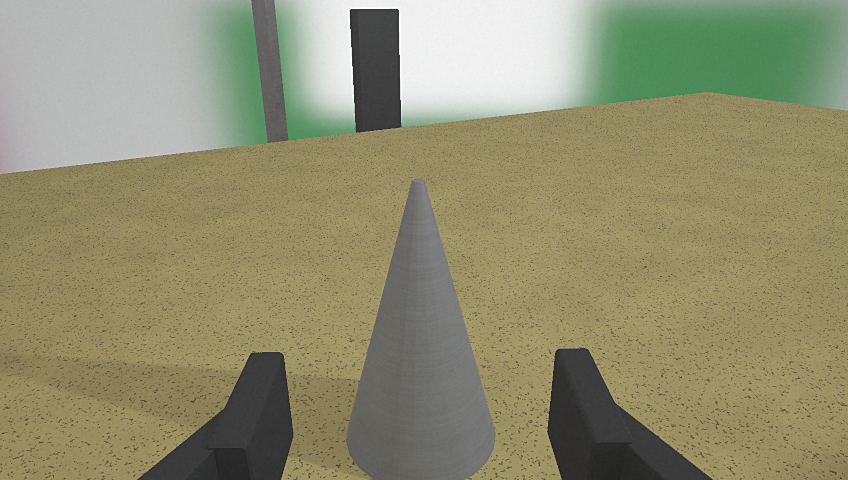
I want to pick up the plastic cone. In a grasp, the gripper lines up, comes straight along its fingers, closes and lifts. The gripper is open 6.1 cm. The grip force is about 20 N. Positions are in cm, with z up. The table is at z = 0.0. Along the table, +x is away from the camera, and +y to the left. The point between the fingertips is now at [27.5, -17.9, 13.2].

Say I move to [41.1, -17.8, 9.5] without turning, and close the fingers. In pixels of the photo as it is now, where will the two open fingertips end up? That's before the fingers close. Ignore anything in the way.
[358, 277] and [484, 275]

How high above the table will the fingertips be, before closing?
9.5 cm

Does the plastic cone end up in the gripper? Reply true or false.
true

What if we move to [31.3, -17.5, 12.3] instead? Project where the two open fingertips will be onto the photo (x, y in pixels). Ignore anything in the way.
[310, 340] and [511, 337]

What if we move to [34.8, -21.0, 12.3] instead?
[424, 285] and [593, 284]
